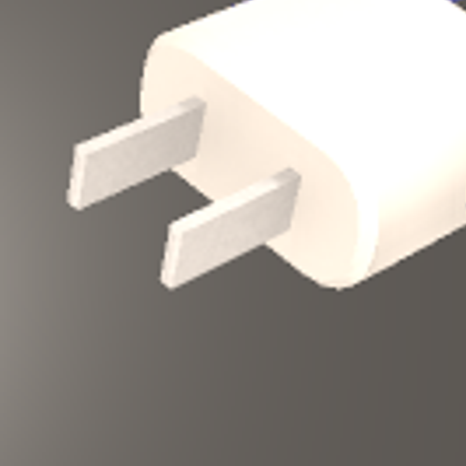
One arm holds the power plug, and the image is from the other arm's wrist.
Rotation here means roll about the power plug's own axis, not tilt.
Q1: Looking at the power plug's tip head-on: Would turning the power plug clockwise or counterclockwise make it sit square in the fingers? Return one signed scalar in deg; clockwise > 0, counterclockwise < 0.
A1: -9
